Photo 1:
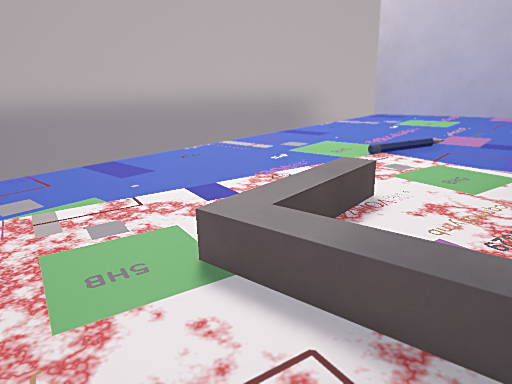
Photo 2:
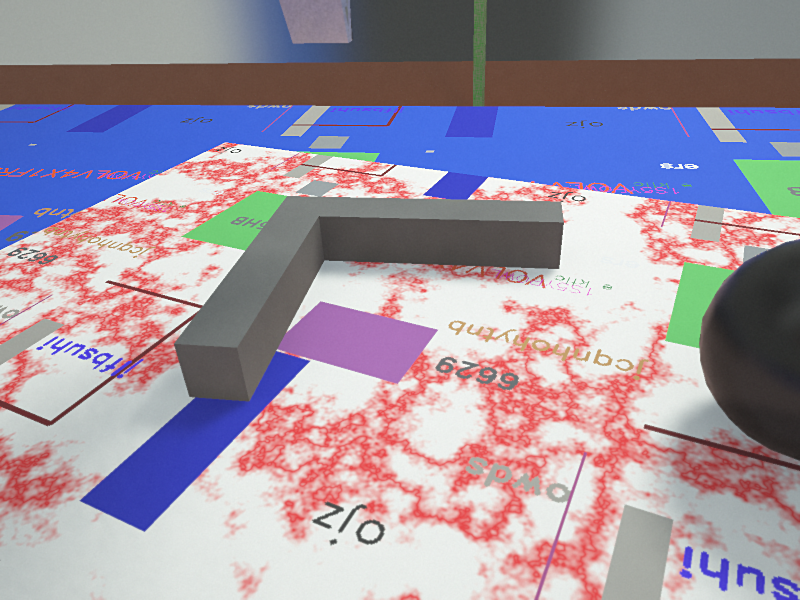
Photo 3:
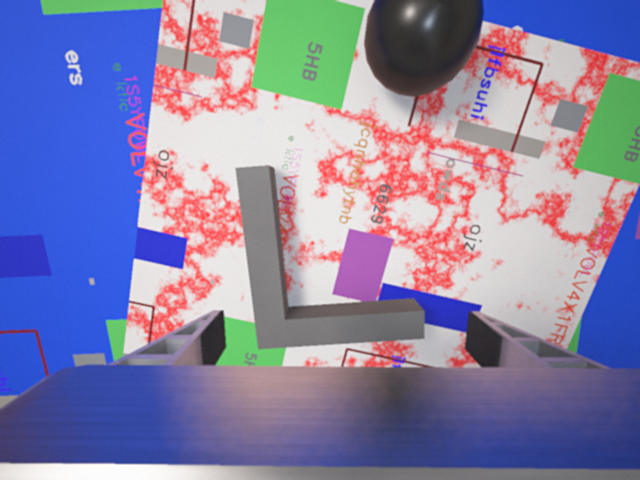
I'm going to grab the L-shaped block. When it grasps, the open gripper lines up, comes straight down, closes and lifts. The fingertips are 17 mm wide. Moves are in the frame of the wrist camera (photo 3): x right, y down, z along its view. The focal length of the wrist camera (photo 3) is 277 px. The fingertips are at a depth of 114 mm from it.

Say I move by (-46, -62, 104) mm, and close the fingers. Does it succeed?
Yes.

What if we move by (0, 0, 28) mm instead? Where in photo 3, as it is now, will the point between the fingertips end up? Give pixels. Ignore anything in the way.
(340, 311)

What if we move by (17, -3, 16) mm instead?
(377, 311)

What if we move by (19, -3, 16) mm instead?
(382, 312)

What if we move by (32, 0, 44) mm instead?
(393, 304)
